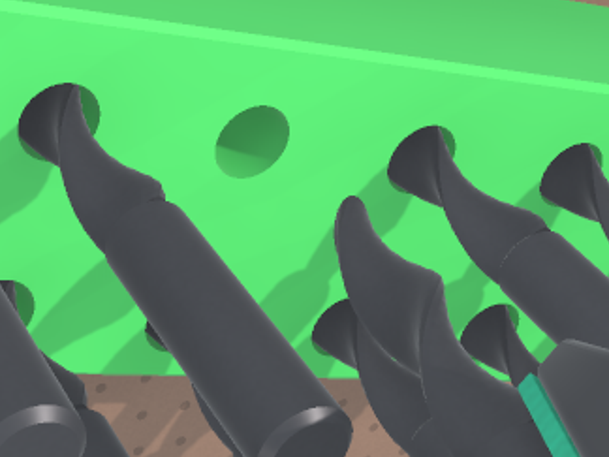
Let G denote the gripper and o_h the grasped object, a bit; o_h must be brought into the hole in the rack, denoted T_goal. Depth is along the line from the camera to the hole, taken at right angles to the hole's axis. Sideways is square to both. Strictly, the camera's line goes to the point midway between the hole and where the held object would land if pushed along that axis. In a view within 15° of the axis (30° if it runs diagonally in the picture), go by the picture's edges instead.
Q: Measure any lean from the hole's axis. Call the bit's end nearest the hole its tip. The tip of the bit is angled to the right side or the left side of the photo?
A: It is angled to the right side.
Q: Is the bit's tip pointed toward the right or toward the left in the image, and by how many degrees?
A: Toward the right, 4.0°
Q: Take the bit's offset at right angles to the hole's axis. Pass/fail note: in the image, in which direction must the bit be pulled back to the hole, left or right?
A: Left
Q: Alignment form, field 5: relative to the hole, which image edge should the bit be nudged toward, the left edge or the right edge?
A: Left edge
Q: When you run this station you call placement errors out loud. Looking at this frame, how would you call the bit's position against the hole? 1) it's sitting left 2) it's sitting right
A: 2
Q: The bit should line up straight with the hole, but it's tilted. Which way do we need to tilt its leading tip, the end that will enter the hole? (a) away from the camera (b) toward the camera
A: b
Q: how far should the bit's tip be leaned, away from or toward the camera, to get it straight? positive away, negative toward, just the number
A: -12.6°
